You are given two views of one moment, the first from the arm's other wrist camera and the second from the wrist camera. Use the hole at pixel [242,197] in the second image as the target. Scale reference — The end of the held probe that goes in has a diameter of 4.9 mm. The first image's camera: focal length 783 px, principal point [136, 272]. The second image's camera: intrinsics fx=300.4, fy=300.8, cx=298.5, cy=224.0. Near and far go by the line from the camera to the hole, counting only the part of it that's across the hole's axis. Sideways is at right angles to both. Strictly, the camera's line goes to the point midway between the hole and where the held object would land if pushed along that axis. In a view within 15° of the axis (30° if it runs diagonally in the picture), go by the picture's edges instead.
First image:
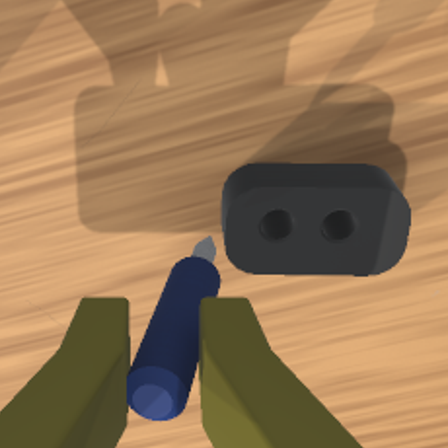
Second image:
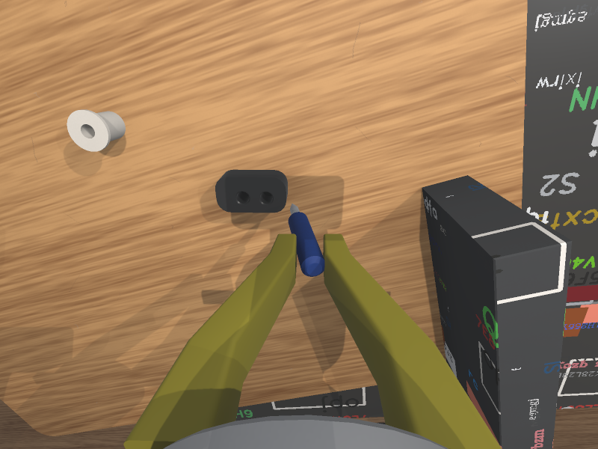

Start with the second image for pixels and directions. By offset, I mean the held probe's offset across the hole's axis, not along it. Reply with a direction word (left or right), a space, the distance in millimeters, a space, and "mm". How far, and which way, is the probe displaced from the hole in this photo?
right 28.9 mm

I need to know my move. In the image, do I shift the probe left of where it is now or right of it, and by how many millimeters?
Left of it, 28.9 mm

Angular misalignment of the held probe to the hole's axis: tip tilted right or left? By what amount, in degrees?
11° left

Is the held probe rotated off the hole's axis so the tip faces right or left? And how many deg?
11° left

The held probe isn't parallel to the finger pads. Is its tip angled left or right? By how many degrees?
11° left
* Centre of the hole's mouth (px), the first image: [339, 226]
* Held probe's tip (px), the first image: [209, 237]
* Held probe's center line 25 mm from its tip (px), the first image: [192, 287]
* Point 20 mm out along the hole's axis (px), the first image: [358, 267]
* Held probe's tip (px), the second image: [292, 204]
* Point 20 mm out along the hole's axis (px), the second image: [235, 211]
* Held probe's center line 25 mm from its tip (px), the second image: [299, 224]
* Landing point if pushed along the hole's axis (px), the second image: [293, 199]
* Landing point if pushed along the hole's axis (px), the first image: [208, 222]
